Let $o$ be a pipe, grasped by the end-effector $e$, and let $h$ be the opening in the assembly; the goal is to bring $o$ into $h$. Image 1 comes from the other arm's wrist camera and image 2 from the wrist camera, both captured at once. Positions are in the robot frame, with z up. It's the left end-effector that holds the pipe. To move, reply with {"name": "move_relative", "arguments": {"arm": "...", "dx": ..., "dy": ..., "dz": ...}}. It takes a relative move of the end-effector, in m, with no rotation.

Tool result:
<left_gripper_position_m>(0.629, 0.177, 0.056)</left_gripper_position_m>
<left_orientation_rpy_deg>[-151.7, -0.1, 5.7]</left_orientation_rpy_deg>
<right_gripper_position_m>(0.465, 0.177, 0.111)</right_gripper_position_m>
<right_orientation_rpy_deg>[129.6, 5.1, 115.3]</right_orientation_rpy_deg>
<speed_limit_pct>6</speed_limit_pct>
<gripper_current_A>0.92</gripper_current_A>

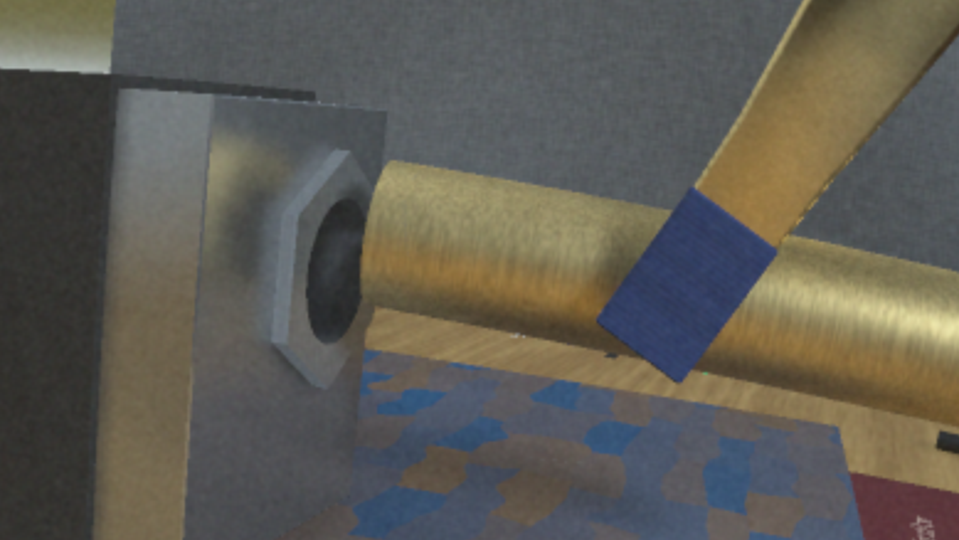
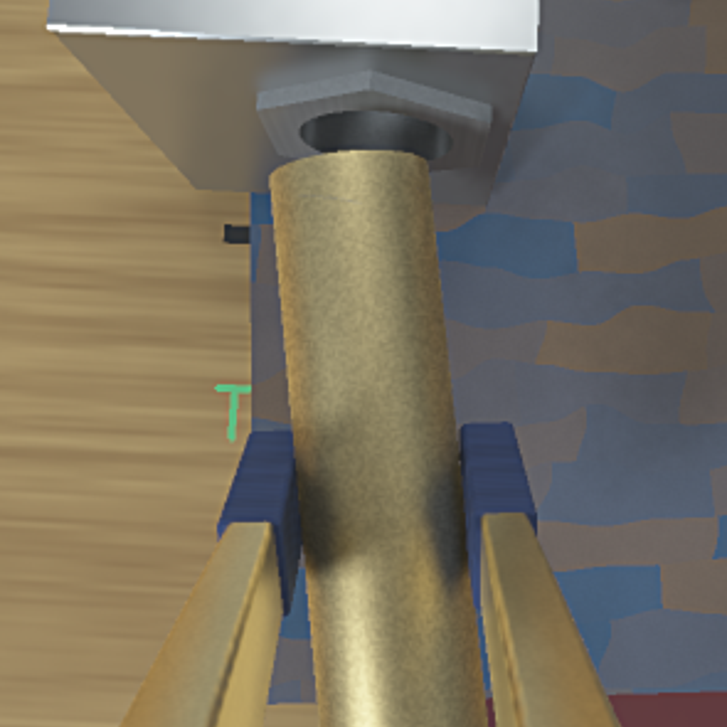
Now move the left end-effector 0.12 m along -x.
{"name": "move_relative", "arguments": {"arm": "left", "dx": -0.120, "dy": 0.000, "dz": 0.000}}
